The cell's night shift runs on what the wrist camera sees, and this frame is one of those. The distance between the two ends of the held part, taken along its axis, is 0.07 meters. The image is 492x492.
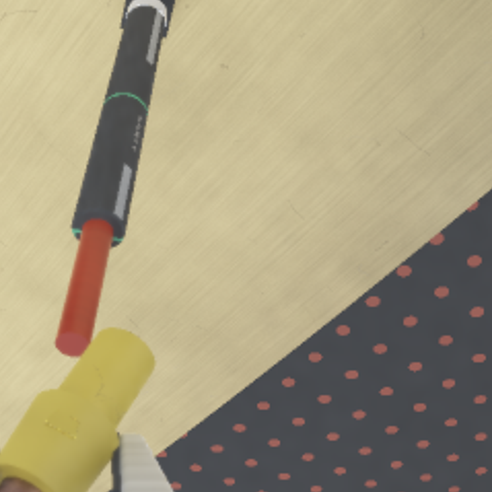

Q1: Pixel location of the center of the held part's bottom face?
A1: (125, 352)
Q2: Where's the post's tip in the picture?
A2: (72, 345)
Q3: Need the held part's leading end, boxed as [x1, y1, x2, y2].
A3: [96, 326, 155, 377]
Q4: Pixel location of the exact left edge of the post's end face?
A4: (54, 341)
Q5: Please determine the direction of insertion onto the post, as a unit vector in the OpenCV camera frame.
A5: [0.14, -0.69, 0.71]
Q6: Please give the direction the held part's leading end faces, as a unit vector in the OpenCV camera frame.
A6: [0.46, -0.62, 0.64]
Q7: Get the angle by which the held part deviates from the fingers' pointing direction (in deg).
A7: 38
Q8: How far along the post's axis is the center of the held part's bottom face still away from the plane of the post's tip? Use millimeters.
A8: 2.5 mm
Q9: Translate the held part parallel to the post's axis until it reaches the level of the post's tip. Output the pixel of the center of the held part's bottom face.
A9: (127, 341)
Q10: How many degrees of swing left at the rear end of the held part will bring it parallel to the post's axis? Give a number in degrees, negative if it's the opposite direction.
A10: -19
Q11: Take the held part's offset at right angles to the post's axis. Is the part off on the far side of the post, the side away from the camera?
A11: No
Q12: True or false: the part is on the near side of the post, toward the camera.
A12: True
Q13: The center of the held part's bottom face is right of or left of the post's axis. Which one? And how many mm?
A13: 9.7 mm right
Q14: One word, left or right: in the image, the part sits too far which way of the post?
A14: right
